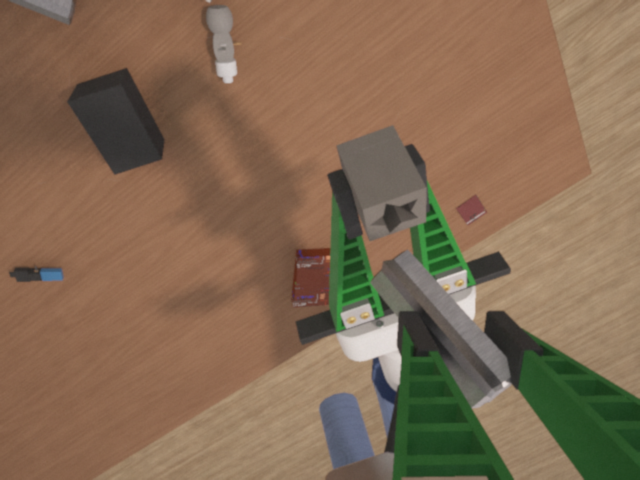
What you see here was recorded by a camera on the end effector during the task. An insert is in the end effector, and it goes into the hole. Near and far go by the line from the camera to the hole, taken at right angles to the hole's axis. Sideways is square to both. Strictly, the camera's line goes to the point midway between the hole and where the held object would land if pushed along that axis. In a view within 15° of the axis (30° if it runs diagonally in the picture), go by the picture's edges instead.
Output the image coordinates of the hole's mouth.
(396, 216)
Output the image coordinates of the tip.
(389, 266)
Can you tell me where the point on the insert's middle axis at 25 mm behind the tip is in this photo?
(428, 311)
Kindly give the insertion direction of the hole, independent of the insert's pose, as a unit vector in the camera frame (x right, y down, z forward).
[-0.26, -0.81, 0.53]
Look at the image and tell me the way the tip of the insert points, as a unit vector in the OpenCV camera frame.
[-0.52, -0.68, 0.52]
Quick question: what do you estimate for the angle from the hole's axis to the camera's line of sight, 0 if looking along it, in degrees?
58
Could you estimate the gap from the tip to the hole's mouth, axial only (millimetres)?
10.9
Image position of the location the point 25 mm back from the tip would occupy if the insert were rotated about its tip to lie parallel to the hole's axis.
(412, 320)
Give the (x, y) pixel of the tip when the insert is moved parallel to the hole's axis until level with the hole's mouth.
(380, 245)
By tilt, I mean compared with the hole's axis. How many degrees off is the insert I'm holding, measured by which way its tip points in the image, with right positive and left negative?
-16°
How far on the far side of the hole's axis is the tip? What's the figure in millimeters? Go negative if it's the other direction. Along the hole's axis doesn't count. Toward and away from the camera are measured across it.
16.5
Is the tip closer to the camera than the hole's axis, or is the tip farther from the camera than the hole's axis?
farther
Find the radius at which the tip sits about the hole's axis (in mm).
19.5
